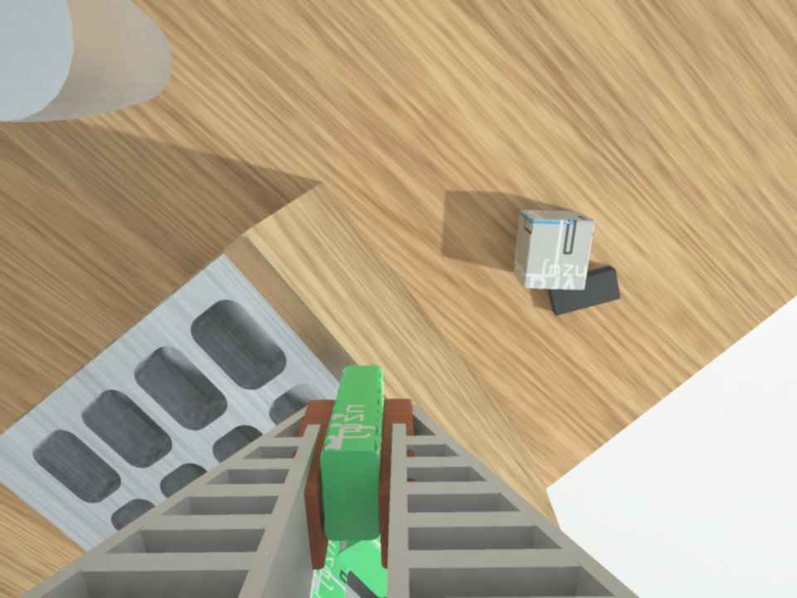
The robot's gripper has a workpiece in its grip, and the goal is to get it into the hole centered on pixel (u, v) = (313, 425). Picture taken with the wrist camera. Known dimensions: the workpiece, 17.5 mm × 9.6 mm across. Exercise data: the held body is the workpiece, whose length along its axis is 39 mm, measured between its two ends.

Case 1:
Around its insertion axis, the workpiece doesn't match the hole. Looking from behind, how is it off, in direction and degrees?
Clockwise by 36°
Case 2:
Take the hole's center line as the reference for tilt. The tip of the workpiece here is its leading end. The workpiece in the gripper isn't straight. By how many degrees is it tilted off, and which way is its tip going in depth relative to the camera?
7°, tip away from the camera
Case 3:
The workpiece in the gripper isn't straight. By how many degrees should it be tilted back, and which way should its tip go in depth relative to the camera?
7°, tip toward the camera
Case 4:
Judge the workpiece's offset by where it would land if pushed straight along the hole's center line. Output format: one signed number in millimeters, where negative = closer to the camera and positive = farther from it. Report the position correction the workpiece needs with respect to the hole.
15
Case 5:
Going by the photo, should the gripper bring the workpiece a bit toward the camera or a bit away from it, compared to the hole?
A bit away from the camera, 15 mm.
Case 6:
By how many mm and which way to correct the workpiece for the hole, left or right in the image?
11 mm left
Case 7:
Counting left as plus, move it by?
11 mm
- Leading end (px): (363, 398)
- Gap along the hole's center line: 6 mm
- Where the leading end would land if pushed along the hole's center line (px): (366, 386)
